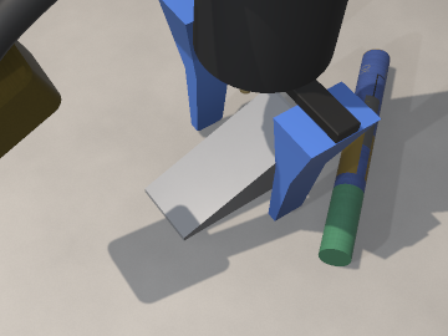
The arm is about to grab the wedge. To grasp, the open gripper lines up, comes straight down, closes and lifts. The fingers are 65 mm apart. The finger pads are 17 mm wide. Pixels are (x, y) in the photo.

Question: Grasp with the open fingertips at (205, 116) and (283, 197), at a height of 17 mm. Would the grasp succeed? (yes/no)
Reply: yes
